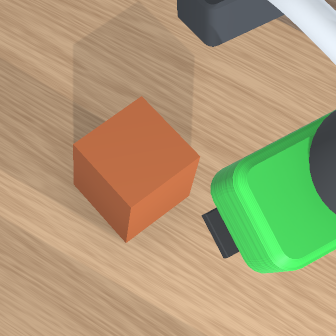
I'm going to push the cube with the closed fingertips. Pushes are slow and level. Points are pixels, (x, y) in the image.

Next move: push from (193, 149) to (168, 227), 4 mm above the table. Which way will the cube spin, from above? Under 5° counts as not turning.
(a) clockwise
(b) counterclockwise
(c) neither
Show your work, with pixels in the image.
In the image, it goes mostly down.
The center of mass is at (133, 171). Projected to the push's height, it's at (131, 187).
The push's line passes right of the center of mass.
Pushing down, right of the center of mass, turns it clockwise.
Answer: a
